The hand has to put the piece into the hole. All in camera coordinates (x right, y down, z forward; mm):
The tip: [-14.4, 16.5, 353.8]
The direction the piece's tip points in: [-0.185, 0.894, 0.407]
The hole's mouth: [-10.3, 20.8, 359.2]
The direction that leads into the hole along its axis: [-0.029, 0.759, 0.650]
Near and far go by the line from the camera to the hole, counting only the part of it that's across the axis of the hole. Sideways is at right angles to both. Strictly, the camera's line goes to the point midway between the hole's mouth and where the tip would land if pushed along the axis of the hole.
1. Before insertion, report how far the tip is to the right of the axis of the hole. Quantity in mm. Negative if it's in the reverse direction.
-4.3

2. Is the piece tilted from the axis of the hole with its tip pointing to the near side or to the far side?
near side

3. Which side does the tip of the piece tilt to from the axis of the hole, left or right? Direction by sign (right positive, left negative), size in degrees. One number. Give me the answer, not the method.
-9

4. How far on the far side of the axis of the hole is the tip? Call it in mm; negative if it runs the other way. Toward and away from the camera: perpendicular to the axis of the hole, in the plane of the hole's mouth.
-1.3
